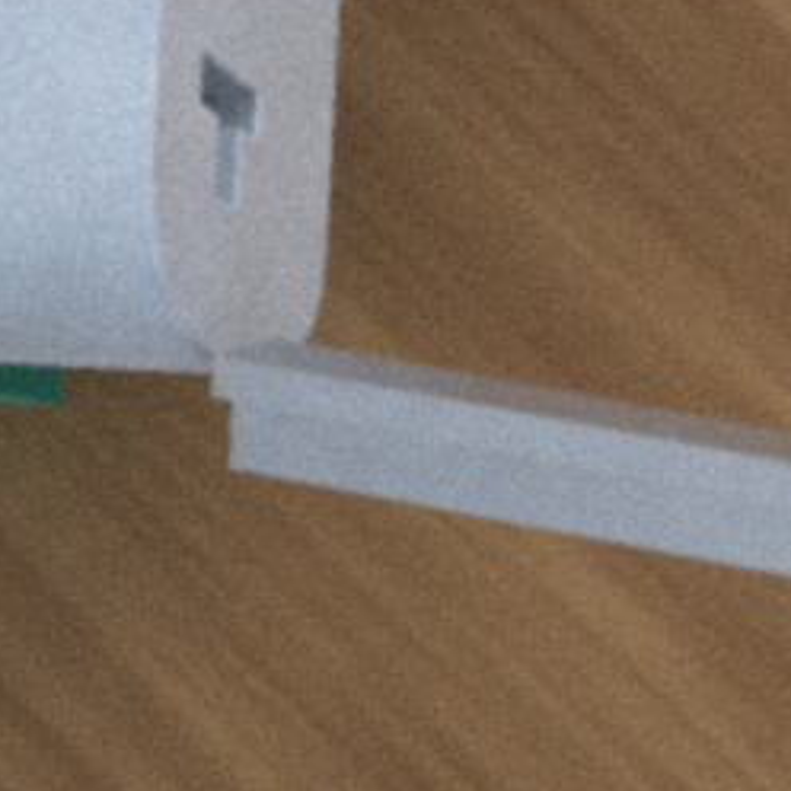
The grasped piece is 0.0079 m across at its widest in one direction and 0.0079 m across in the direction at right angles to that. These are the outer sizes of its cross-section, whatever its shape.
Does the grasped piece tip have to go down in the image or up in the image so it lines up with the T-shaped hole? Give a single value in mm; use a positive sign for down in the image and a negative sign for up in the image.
-17.1
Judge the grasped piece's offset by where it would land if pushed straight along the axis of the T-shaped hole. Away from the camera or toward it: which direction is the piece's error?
Toward the camera.
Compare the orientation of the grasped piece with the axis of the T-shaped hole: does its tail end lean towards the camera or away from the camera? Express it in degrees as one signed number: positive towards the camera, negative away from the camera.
2
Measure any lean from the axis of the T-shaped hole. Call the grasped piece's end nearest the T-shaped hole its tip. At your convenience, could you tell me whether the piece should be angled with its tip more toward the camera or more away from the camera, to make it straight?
Toward
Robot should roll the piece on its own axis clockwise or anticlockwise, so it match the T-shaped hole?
clockwise
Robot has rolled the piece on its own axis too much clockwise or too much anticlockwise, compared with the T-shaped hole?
anticlockwise
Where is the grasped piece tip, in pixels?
(242, 405)
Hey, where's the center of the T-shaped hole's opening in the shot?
(230, 139)
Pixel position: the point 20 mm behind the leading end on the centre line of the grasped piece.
(538, 461)
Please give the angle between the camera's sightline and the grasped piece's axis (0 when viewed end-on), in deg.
64
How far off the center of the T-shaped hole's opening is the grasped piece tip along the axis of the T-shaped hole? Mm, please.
1.8 mm
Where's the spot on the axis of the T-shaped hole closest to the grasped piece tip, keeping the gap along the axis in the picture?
(257, 140)
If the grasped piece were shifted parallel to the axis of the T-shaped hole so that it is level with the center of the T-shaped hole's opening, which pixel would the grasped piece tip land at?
(215, 404)
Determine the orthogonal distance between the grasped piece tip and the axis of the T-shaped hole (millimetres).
17.4
